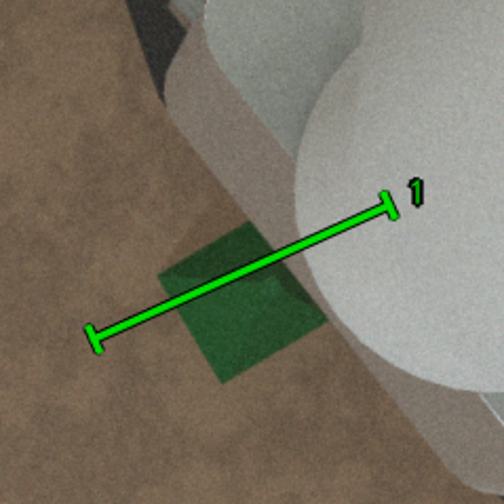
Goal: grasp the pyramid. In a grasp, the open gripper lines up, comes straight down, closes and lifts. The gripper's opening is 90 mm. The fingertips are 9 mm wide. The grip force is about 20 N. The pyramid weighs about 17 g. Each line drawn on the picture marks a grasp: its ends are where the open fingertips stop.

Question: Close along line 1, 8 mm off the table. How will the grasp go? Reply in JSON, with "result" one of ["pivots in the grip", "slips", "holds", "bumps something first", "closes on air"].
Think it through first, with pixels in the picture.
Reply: Open fingertips: (93, 339) and (389, 205)
Way in: clear.
The fingers overlap it by 30 mm from their tips.
Width at the pads: 29 mm
Once gripped, the pads press on it about 25° from head-on.
Weight: about 17 g
Center of mass: (250, 294), 7 mm horizontally from the middle of where it's gripped
The pads can hold that.
Answer: {"result": "holds"}
